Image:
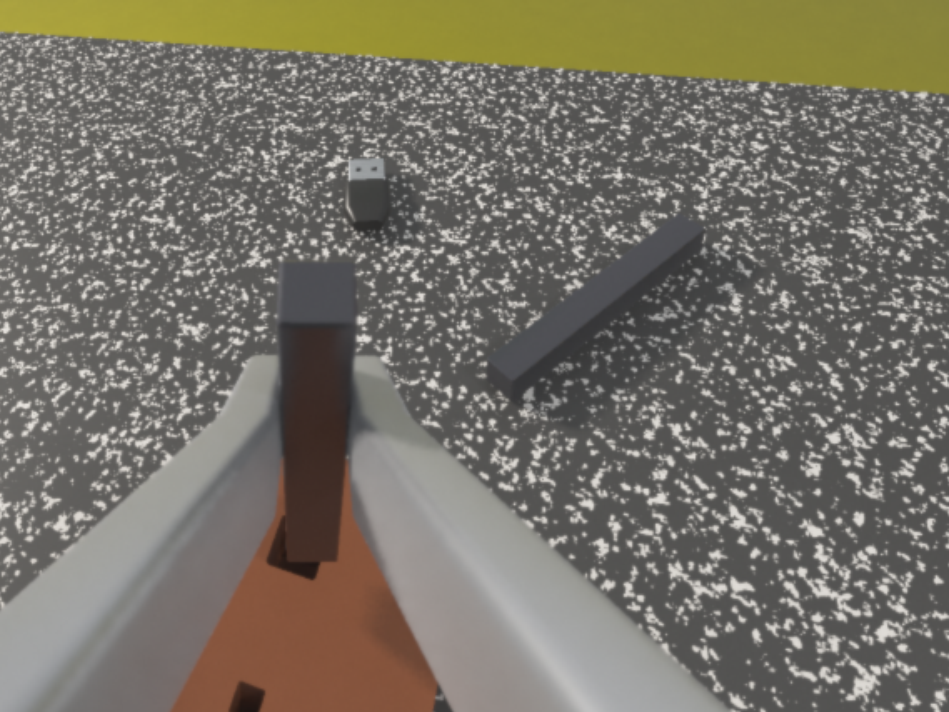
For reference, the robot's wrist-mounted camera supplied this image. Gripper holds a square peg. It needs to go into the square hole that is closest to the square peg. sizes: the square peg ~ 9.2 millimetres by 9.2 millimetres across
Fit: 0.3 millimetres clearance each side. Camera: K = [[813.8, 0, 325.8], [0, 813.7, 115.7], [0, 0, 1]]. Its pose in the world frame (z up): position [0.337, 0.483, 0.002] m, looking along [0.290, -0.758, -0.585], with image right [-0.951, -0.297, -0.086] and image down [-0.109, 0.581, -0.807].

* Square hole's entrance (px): (298, 546)
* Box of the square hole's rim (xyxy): [264, 513, 330, 581]
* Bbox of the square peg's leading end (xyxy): [289, 512, 335, 560]
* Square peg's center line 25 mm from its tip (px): (313, 481)
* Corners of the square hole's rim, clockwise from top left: (282, 513), (330, 530), (314, 581), (264, 563)
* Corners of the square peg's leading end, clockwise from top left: (291, 512), (334, 512), (335, 560), (289, 559)
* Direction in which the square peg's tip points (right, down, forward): [-0.02, 0.71, 0.70]
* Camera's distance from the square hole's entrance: 17.6 cm

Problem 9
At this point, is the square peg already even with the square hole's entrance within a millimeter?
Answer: No
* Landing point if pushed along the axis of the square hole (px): (311, 552)

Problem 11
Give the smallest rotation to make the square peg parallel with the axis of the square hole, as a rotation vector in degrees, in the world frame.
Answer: [6, 0, 1]

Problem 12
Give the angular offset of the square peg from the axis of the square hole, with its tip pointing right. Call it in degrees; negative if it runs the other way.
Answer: +1.5

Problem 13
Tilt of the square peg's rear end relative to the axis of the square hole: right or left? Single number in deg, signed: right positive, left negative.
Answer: -1.5

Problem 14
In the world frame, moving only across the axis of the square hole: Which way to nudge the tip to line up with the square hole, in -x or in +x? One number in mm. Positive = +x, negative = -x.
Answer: +2.6

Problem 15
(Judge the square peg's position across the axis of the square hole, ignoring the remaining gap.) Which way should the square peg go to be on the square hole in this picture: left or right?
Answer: left

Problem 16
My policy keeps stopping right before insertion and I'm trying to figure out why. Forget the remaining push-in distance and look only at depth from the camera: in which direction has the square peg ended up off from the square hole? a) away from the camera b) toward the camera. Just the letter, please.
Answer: b

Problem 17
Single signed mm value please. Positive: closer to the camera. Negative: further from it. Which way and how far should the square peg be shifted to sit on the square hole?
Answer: -0.8

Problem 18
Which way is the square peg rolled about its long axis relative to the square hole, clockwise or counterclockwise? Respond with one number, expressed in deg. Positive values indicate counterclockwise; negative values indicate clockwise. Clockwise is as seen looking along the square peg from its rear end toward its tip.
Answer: +17.5

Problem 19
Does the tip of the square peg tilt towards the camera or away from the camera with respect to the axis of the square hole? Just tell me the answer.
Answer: Away

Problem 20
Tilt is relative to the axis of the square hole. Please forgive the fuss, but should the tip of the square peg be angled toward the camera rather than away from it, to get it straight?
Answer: Yes

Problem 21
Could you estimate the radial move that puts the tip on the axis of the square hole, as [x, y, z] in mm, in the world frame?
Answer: [2.6, -0.2, 0.4]

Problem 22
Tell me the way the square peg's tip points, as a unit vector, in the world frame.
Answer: [0.14, -0.11, -0.98]
